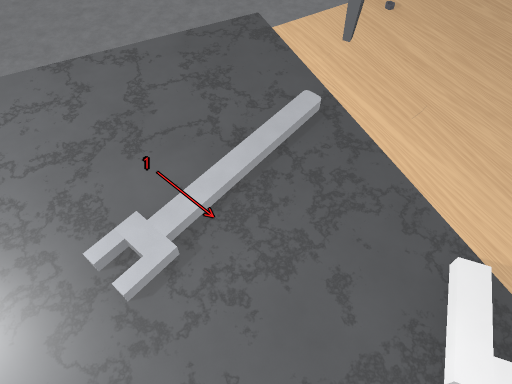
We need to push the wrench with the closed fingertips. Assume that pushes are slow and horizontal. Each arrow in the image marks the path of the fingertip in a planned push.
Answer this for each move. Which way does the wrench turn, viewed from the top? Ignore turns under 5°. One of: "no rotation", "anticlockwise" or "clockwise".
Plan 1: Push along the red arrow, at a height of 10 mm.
anticlockwise
